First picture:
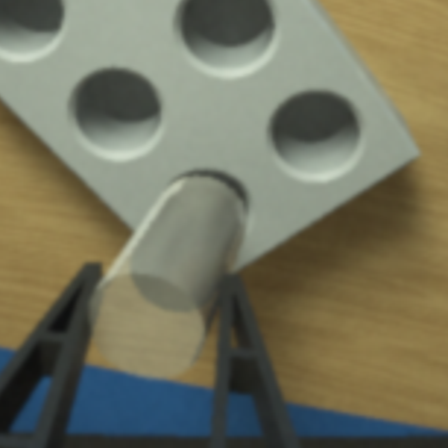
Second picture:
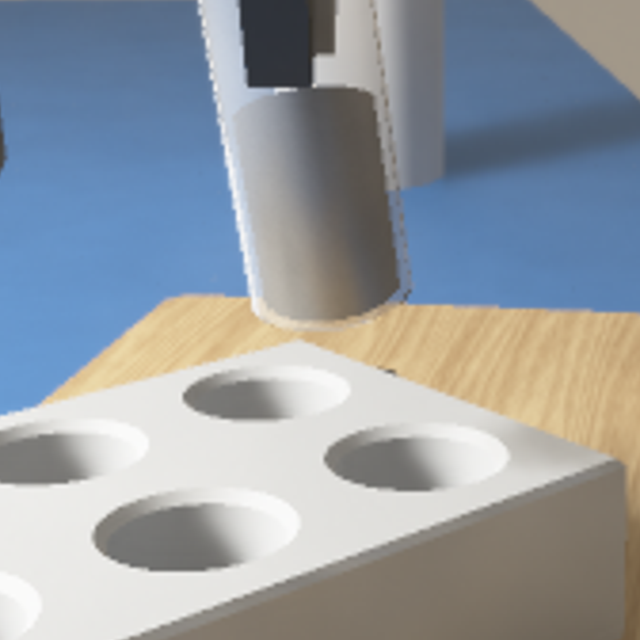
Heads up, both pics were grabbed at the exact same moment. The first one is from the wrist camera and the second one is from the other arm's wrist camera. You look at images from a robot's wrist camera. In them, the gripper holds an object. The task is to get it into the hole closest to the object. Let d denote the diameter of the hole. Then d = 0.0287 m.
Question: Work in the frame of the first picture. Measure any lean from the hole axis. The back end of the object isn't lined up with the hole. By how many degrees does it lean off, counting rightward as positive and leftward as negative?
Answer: -9°
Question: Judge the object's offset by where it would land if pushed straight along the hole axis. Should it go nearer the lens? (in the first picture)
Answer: No
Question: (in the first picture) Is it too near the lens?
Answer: Yes
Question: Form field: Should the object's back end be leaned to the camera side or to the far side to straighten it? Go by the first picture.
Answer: The back end should be leaned 5° to the far side.
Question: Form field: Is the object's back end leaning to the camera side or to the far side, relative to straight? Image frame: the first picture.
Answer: The back end leans 5° to the camera side.
